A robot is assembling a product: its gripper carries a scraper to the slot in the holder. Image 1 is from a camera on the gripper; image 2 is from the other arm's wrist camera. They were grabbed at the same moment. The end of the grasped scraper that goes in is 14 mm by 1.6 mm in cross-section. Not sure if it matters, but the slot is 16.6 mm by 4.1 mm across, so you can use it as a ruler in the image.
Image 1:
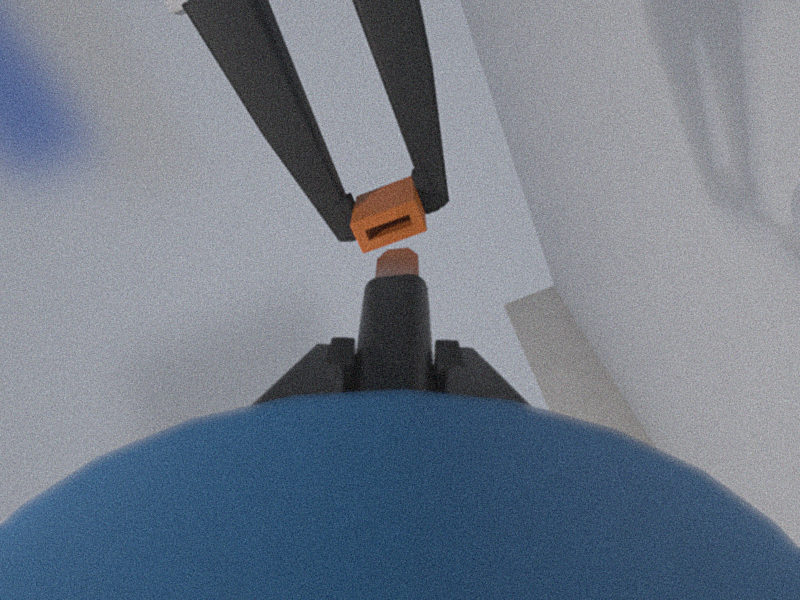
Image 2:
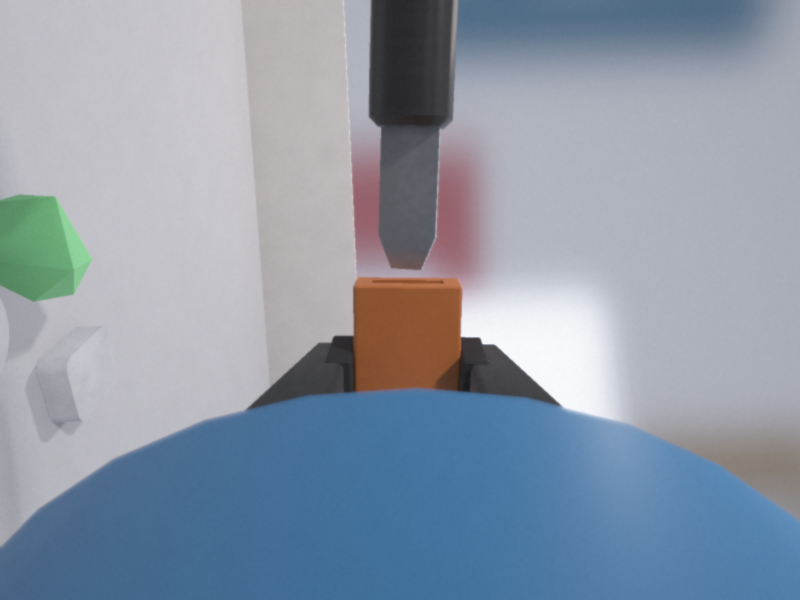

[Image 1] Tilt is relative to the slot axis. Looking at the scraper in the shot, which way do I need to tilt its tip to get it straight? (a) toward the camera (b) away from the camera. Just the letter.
b

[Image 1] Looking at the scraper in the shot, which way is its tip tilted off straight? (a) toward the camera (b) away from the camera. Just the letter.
a

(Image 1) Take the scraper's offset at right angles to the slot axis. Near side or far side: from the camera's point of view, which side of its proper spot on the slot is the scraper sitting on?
Far side

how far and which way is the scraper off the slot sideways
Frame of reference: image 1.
3.3 mm right

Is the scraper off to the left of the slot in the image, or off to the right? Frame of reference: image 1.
It's off to the right.

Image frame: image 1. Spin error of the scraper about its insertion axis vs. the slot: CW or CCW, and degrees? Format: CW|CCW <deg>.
CW 14

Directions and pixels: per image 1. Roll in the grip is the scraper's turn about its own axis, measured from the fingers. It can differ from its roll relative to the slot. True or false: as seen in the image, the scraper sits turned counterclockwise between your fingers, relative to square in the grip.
True

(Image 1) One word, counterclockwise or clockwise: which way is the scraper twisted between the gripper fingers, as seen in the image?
counterclockwise
